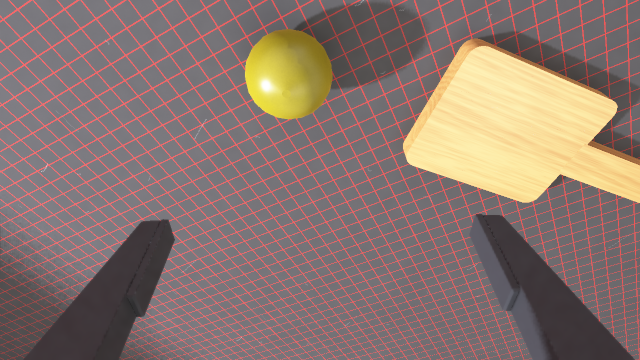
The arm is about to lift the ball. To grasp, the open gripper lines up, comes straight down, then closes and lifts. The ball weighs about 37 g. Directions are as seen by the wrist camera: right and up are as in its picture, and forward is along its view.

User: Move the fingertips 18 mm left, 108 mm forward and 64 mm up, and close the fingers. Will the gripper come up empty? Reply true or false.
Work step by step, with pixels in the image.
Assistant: Open fingertips: (211, 92) and (366, 89)
Their height above the table: 29 mm
Way in: clear.
The fingers overlap it by 19 mm from their tips.
Width at the pads: 46 mm
Once gripped, the pads press on it about 15° from head-on.
Weight: about 37 g
Center of mass: (289, 75), 7 mm horizontally from the middle of where it's gripped
The pads can hold that.
Answer: false
